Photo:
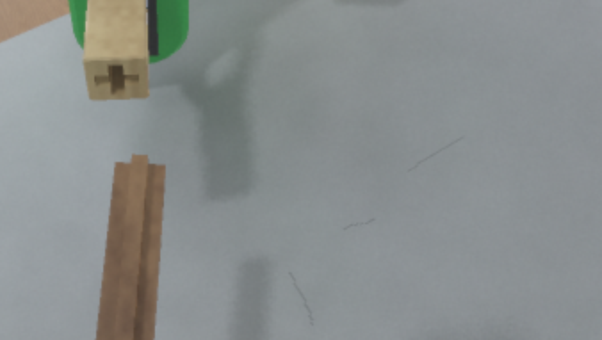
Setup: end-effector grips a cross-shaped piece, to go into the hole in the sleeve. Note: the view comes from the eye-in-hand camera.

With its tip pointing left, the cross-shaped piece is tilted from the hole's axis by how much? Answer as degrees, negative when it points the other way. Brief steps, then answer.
Tip at [140, 167]
20 mm back along its center line: [129, 288]
If it were straight, that would be at [141, 283]
The difference has a component of 11.5 px left
At about 7.14 px/mm, that's 11.5 / 7.14 = 1.6 mm
Its tail end leans asin(1.6 / 20) = 5° that way, so its tip points right
So: -5

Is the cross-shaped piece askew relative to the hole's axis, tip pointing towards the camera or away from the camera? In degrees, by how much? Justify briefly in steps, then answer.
If it were straight, the cross-shaped piece would be seen about 55° from end-on
It's seen about 61° from end-on
Its tail end leans 61 - 55 = 6° away from the camera, so its tip points towards the camera
So: 6° towards

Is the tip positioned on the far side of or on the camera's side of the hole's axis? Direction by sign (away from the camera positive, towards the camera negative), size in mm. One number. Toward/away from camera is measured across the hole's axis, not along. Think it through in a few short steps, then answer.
Tip at [140, 167], hole at [116, 80]
Gap along the axis ≈ 22.9 mm
Pushed straight in, it lands at [139, 62]
Its miss has a component of 18.0 px towards the camera
Scale that way ≈ 3.77 px/mm
Offset = 18.0 / 3.77 = 4.8 mm
So: -4.8
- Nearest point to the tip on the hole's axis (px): [114, 183]
